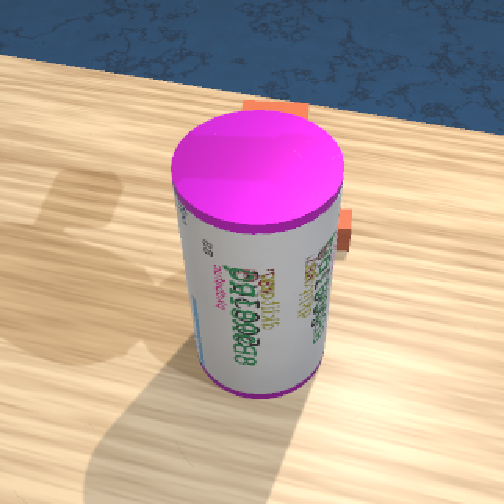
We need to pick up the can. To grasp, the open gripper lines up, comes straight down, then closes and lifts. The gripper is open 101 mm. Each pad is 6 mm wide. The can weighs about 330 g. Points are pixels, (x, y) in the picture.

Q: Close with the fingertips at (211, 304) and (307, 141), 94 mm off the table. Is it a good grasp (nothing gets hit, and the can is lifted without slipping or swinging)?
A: Yes.
